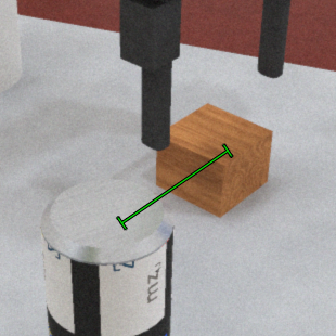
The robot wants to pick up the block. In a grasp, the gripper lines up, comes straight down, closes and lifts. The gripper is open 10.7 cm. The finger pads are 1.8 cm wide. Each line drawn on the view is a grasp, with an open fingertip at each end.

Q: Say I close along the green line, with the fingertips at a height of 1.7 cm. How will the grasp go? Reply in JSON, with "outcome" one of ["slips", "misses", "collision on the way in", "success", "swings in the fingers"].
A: {"outcome": "collision on the way in"}
